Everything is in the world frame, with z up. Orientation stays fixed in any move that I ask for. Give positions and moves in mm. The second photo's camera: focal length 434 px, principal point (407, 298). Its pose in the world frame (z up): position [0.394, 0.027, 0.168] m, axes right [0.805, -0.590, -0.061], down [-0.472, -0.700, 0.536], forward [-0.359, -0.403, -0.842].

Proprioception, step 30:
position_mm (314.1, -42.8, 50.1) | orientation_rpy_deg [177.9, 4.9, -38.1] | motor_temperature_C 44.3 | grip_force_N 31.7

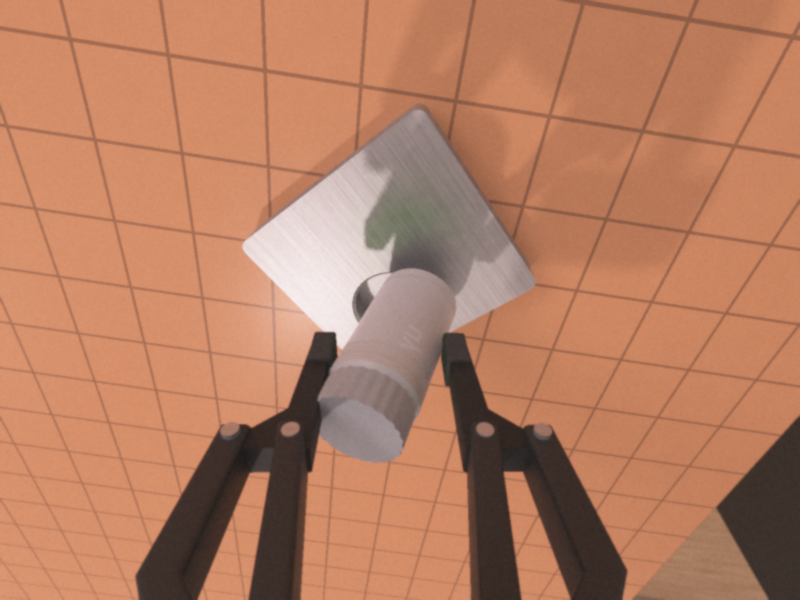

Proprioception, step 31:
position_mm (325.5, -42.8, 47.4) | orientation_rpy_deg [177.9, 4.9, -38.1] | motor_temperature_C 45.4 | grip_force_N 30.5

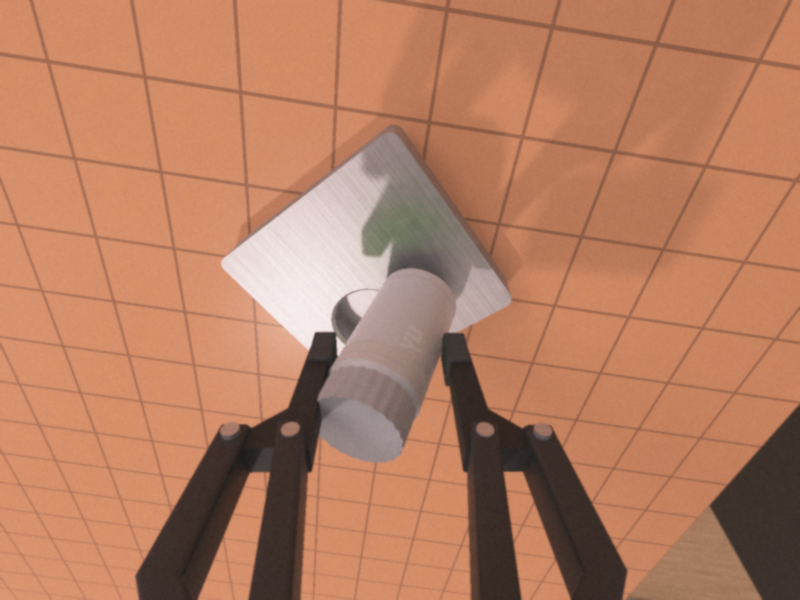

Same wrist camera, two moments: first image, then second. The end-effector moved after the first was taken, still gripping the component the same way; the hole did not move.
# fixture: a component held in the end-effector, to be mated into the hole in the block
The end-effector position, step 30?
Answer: (314.1, -42.8, 50.1)

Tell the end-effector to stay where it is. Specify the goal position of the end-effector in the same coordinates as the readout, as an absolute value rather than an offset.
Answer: (325.5, -42.8, 47.4)
